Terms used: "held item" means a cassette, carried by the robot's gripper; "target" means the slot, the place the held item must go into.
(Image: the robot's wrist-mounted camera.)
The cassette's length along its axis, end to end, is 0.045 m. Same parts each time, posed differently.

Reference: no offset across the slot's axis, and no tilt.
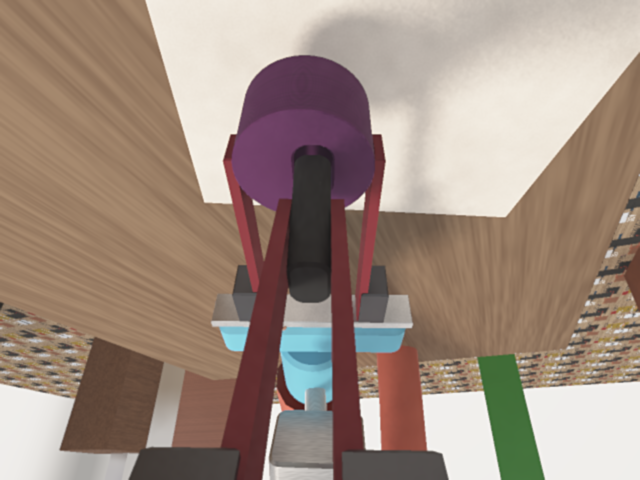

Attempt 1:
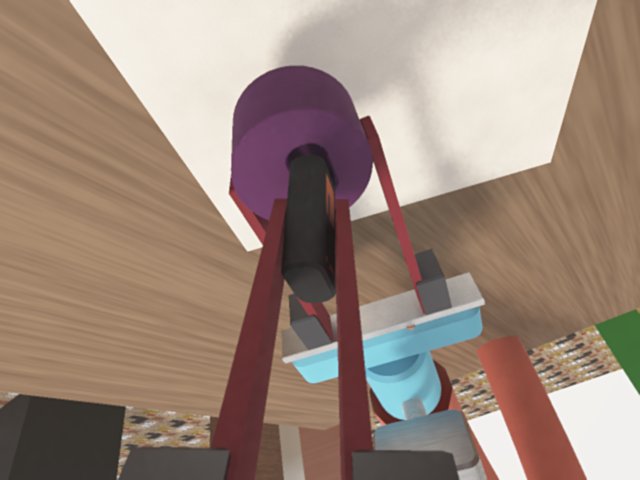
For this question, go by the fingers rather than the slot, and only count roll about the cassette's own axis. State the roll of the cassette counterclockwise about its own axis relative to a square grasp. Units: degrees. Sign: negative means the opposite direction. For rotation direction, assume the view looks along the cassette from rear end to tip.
15
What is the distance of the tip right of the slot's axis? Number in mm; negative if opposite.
-0.2
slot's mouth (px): [312, 172]

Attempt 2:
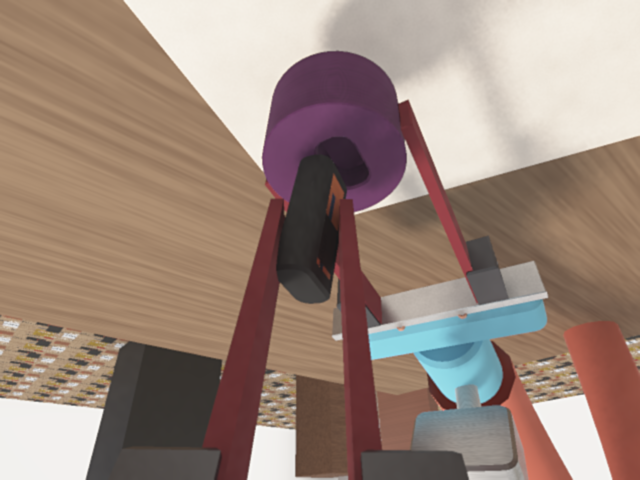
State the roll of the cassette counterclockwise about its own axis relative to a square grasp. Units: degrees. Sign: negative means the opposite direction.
23
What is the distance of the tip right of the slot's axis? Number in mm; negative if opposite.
-6.7
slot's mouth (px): [343, 164]

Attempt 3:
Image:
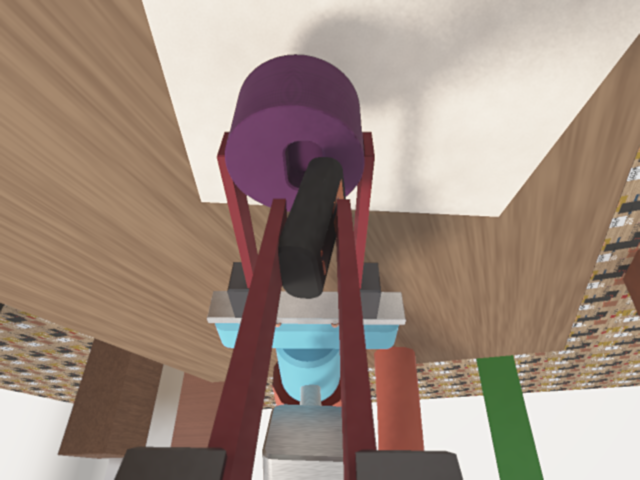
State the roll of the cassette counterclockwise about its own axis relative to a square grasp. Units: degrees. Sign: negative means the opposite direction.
7
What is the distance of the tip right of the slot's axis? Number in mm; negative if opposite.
8.8
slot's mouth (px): [304, 167]

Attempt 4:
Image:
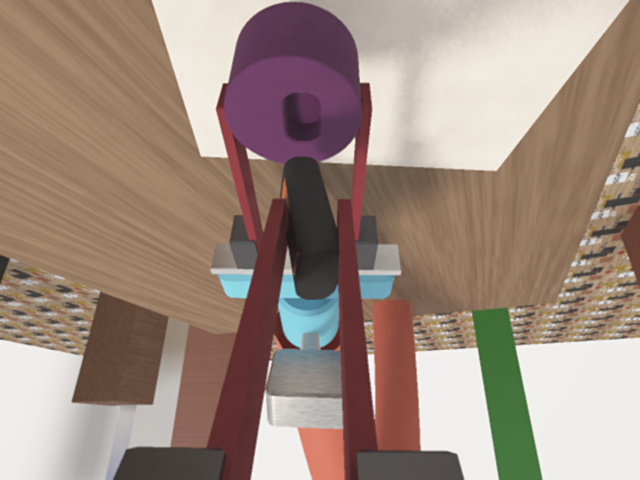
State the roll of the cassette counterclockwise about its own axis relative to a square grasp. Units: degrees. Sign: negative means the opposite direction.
-11
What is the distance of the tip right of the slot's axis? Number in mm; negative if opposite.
-0.3
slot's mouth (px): [302, 119]

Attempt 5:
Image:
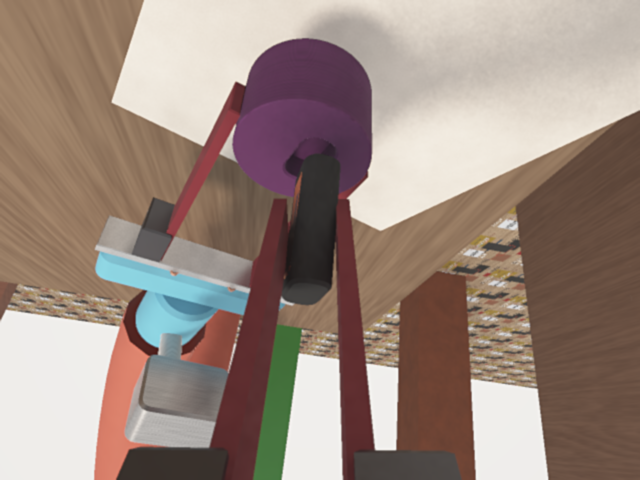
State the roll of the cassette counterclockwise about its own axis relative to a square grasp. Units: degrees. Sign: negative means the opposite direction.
-17
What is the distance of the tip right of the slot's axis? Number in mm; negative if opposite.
3.2
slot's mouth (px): [309, 161]

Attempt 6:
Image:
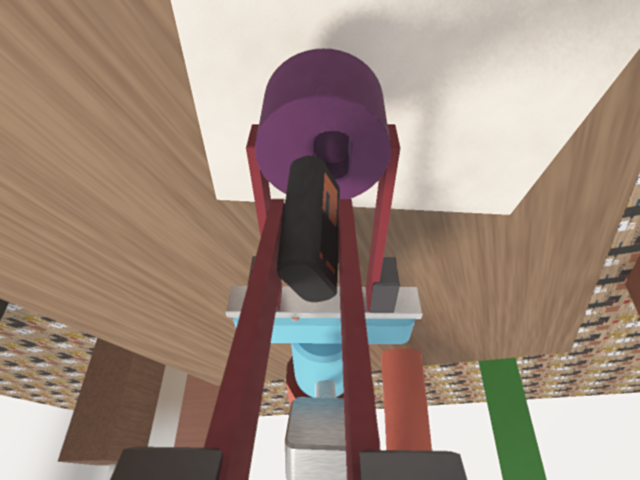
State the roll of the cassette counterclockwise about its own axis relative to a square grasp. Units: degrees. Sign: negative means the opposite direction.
26
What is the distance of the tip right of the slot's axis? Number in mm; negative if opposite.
-5.9
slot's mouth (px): [331, 158]

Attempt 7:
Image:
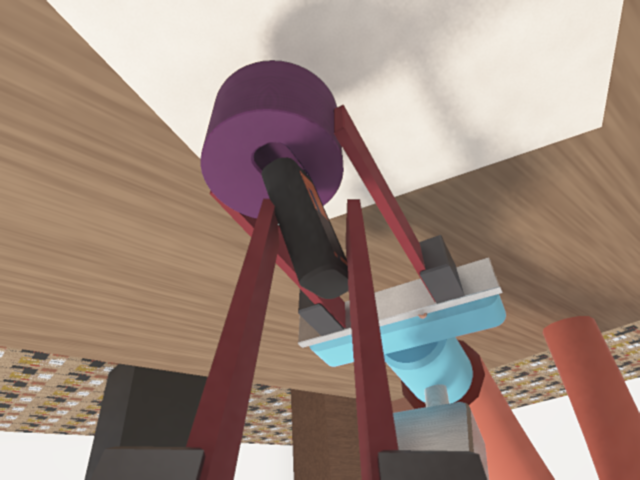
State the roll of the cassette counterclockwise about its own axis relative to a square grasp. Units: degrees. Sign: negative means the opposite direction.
27
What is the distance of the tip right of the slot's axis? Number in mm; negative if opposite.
2.0
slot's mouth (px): [281, 170]
